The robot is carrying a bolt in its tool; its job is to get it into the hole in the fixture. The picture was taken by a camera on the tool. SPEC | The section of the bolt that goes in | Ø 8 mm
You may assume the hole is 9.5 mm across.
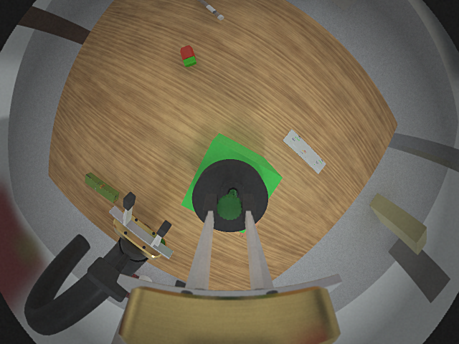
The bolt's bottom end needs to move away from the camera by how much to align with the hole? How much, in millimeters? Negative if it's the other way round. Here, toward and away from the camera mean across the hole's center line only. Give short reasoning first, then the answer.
Tip at x=233, y=193, hole at x=232, y=192
Gap along the axis ≈ 2.7 mm
Pushed straight in, it lands at x=233, y=192
Its miss has a component of 0.6 px towards the camera
Scale that way ≈ 0.95 px/mm
Offset = 0.6 / 0.95 = 0.6 mm
Answer: 0.6

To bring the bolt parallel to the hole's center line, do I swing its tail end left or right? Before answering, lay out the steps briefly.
Tip at x=233, y=193
30 mm back along its center line: x=229, y=206
If it were straight, that would be at x=233, y=209
The difference has a component of 4.1 px left
At about 1.31 px/mm, that's 4.1 / 1.31 = 3.1 mm
Its tail end leans asin(3.1 / 30) = 6° that way, so its tip points right
Answer: right

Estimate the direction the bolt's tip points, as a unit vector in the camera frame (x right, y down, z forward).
[0.11, -0.22, 0.97]
